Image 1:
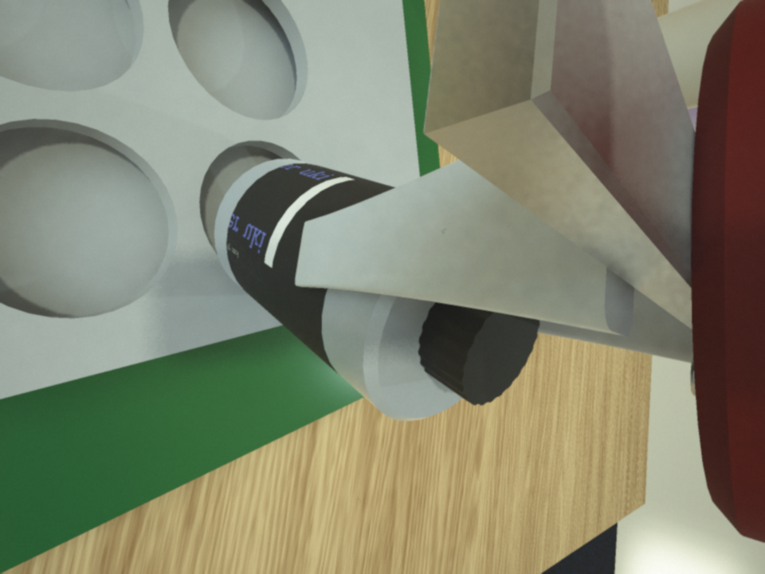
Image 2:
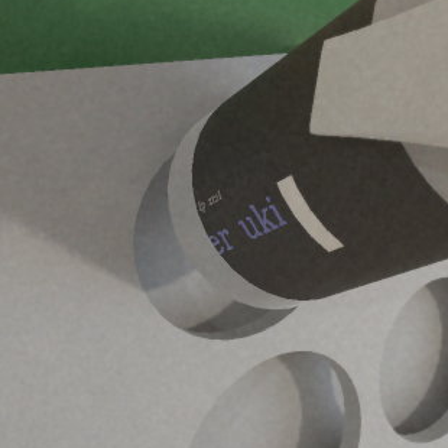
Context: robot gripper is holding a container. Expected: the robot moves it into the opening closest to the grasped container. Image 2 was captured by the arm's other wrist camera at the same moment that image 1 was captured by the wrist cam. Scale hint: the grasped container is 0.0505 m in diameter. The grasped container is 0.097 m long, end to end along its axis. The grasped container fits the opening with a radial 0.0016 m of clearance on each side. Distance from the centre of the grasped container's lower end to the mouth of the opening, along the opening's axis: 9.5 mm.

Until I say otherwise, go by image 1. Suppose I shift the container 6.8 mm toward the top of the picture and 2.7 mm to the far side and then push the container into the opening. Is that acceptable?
Not yet. Tilt the container's rear end 19 deg toward the top of the picture and 10 deg to the far side, pivoting on its leading end. Then make that move, and push it straight in.
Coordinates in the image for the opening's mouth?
[271, 213]
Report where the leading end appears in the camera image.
[283, 229]
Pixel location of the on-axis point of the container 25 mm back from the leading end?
[319, 249]
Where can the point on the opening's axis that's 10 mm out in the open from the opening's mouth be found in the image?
[285, 209]
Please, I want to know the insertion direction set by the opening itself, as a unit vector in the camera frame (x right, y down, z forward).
[-0.73, 0.00, 0.69]
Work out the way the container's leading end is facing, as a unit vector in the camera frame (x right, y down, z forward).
[-0.64, -0.35, 0.69]
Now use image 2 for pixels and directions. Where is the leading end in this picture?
[268, 203]
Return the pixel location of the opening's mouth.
[246, 230]
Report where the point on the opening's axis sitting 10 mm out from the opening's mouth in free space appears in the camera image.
[267, 234]
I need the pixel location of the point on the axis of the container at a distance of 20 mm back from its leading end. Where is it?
[318, 178]
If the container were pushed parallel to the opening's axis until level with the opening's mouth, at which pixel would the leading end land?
[248, 200]
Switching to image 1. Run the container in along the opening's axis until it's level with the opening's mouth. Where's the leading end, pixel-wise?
[269, 232]
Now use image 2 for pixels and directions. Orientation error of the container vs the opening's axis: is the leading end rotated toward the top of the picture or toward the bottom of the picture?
Down
